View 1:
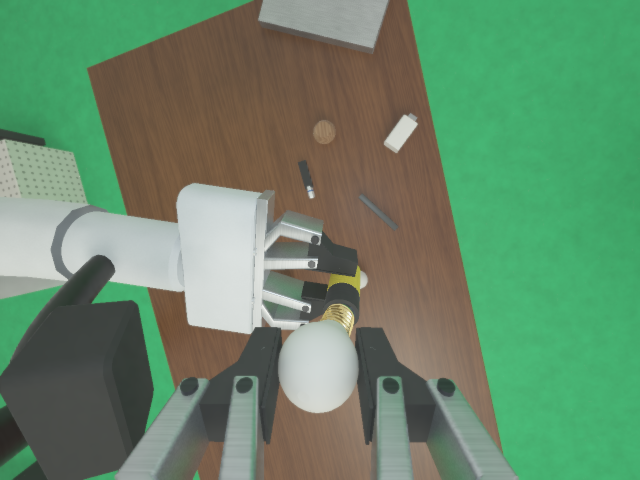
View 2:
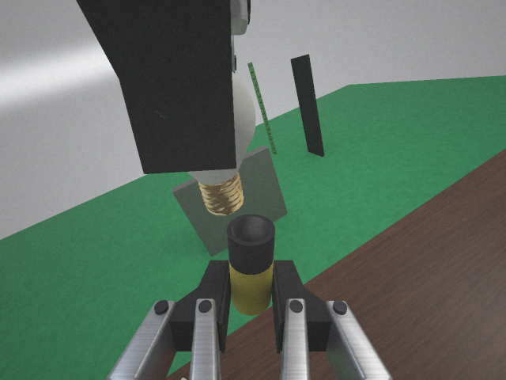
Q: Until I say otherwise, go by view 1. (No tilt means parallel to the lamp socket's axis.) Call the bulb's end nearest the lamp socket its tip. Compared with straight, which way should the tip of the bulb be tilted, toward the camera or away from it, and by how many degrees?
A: Toward the camera, 7°
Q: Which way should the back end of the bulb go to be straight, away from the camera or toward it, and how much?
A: Away from the camera, 7 degrees.
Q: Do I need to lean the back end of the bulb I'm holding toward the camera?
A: No.
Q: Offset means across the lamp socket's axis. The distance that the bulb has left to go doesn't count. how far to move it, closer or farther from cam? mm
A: farther, 9 mm
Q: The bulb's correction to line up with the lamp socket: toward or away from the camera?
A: Away
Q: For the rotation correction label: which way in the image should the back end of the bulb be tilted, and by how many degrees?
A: Right, 10°
